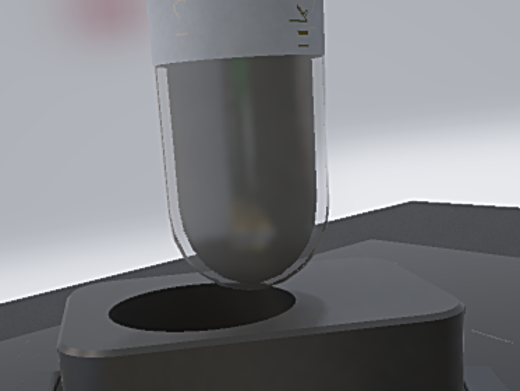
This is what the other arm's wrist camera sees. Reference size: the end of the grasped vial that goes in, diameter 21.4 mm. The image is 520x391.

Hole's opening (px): [202, 304]
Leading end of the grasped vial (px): [253, 286]
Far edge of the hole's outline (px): [203, 283]
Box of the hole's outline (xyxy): [109, 282, 295, 332]
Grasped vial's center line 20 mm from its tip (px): [243, 133]
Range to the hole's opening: 10.3 cm
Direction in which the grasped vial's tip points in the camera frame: [0.06, 0.95, 0.29]
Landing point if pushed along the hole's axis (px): [253, 297]
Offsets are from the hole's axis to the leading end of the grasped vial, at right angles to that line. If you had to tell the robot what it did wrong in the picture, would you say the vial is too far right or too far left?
I'd say it's too far right.
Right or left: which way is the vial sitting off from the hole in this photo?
right
